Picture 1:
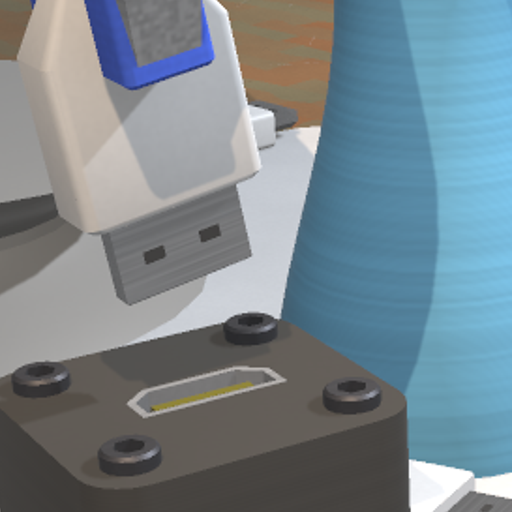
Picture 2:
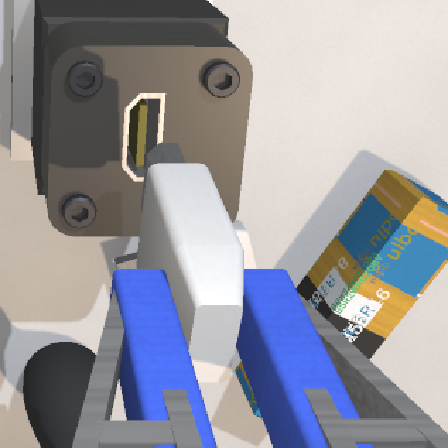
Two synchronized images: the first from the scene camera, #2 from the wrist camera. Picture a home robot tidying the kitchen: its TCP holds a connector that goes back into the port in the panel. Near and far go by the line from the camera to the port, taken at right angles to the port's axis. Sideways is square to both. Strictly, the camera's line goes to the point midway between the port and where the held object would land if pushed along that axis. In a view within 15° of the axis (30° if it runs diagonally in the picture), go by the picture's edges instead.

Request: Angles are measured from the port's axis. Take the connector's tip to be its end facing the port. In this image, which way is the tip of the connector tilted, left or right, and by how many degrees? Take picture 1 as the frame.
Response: Right, 9 degrees

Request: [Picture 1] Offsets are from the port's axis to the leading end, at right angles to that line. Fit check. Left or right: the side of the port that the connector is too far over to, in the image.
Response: Left

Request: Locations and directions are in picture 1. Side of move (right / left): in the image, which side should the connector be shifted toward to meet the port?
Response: Right

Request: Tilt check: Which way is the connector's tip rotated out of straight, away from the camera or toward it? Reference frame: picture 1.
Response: The tip is rotated 4° away from the camera.

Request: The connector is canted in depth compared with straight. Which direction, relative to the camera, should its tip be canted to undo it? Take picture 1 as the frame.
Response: Toward the camera

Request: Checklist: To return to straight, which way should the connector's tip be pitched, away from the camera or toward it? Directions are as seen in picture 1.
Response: The tip should be pitched 4° toward the camera.
